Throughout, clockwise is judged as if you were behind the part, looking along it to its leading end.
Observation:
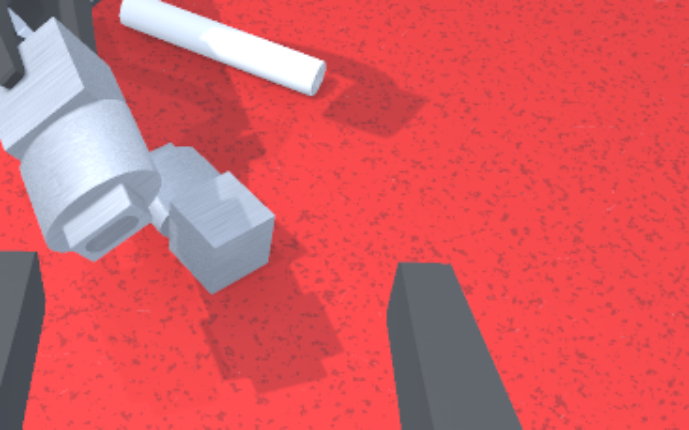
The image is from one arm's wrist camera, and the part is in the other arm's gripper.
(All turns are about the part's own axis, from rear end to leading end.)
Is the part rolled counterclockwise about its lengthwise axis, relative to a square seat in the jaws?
Yes

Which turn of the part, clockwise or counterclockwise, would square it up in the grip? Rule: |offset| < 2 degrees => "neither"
Clockwise
